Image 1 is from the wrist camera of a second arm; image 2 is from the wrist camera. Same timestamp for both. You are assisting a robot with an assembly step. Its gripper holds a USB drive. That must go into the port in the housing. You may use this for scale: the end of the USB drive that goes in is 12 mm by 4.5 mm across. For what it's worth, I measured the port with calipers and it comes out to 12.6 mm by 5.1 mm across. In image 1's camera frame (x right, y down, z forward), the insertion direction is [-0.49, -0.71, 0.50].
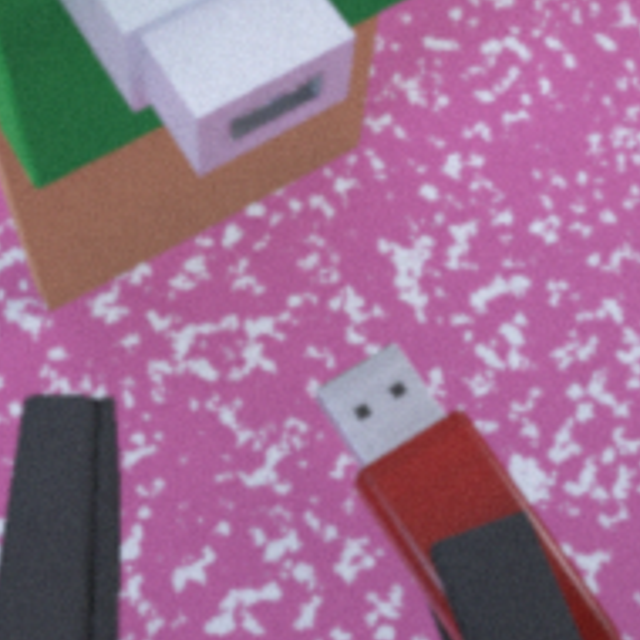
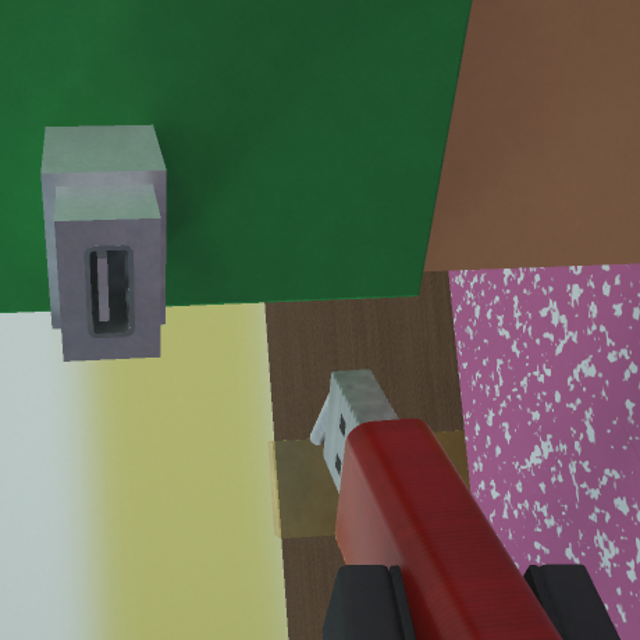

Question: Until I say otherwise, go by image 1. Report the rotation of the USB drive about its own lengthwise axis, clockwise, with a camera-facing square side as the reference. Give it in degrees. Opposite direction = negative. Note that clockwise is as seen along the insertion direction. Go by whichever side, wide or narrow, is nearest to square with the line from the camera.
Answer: 13
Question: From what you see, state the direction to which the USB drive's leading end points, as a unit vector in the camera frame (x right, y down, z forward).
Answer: [-0.49, -0.71, 0.50]
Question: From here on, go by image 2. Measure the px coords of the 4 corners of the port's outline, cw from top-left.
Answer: (89, 251), (128, 249), (129, 332), (92, 333)
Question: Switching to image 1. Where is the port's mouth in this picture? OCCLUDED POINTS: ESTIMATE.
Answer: (276, 107)
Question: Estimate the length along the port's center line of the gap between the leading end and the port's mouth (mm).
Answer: 26 mm
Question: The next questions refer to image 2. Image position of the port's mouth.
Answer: (110, 292)
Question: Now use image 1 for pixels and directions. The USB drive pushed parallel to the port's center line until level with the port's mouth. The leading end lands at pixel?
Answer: (249, 216)
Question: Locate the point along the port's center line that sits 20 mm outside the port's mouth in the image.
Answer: (370, 238)
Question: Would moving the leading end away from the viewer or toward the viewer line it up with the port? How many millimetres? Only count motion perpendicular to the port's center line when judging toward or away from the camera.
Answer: toward, 24 mm
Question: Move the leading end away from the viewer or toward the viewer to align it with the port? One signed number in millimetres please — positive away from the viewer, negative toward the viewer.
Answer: -24
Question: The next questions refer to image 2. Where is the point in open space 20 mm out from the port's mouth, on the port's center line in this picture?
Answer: (117, 372)
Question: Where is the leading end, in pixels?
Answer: (345, 413)
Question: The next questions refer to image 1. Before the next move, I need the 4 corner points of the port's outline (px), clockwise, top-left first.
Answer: (230, 120), (322, 72), (319, 94), (230, 142)
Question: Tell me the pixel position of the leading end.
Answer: (354, 370)
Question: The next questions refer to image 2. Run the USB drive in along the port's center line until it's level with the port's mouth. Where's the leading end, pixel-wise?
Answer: (293, 307)
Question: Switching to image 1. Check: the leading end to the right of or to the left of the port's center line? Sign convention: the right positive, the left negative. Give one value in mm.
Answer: -11
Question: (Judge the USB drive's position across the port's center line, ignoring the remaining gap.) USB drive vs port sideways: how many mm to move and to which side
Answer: 11 mm, right
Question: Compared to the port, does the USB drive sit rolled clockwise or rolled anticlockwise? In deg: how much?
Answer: anticlockwise, 1°
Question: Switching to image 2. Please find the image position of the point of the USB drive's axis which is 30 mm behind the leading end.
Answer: (448, 623)
